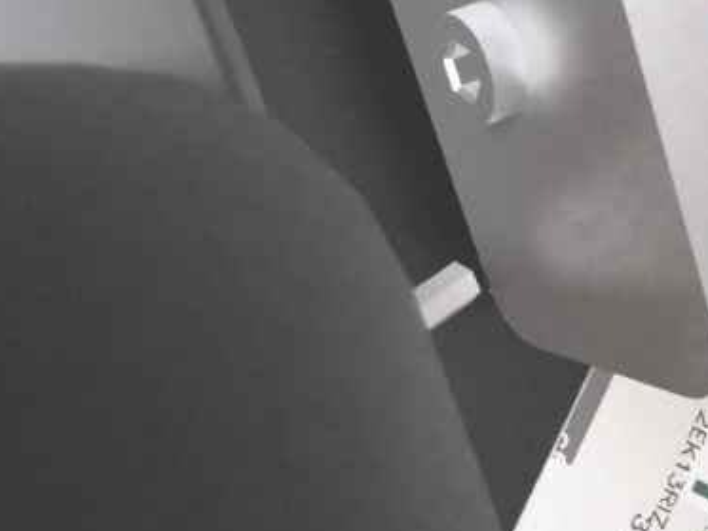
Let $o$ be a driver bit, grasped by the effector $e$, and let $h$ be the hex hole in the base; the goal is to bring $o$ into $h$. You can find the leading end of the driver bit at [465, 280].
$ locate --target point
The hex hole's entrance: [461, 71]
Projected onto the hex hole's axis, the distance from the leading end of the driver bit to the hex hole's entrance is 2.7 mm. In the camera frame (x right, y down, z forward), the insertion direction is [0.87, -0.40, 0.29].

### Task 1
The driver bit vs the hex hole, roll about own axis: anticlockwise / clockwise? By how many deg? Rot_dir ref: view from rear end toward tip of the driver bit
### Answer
0°
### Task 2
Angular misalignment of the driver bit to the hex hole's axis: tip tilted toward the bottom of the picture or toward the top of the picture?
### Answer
Up
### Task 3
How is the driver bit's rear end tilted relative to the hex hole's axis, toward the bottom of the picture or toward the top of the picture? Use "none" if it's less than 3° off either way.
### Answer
Down
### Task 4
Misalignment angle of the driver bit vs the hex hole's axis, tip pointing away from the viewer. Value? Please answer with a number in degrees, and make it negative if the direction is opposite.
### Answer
14
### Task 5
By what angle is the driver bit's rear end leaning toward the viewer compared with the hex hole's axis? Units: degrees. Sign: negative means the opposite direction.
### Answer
14
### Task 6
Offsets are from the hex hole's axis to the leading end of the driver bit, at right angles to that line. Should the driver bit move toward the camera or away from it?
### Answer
toward
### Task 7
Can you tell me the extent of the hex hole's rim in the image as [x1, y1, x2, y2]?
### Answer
[447, 45, 476, 97]
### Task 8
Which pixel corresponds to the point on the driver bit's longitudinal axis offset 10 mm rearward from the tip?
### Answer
[424, 308]
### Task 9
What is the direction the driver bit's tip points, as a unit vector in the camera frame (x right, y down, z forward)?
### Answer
[0.72, -0.48, 0.51]
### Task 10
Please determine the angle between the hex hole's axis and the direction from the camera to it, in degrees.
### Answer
64
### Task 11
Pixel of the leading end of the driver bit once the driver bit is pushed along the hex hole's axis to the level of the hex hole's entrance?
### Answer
[478, 274]
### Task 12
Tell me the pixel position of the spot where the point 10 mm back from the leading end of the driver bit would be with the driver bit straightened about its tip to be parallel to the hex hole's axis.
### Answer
[415, 303]
